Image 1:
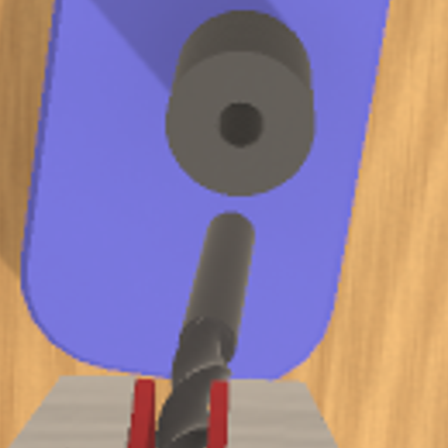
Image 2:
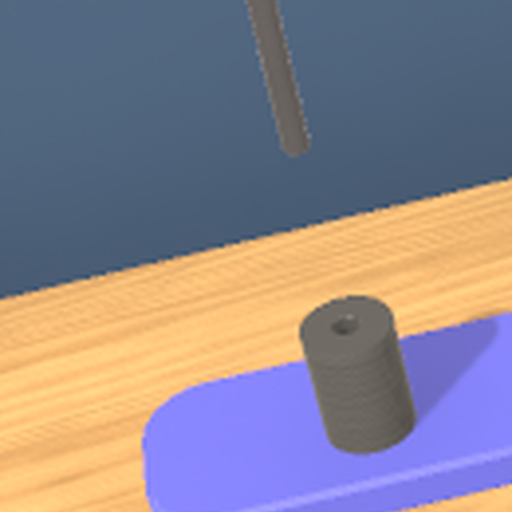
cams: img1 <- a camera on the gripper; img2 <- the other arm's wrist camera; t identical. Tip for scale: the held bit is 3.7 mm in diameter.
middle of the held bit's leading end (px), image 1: (230, 233)
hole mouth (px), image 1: (240, 124)
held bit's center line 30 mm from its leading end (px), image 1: (199, 380)
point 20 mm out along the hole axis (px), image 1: (236, 187)
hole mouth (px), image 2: (346, 325)
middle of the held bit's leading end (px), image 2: (297, 149)
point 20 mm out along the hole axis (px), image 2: (317, 212)
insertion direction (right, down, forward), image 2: [0.10, 0.77, 0.63]
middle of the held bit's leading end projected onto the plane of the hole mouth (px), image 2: (342, 325)
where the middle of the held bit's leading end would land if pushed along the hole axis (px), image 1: (238, 130)
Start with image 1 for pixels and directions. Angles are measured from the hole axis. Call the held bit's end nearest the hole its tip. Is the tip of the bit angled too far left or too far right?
Too far right
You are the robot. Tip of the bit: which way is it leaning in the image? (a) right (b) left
a
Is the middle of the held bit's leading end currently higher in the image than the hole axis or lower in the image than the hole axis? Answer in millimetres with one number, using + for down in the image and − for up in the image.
+1
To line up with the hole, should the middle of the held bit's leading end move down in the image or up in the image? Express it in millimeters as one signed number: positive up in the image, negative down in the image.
+1
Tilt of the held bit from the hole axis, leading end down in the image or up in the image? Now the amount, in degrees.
down, 1°
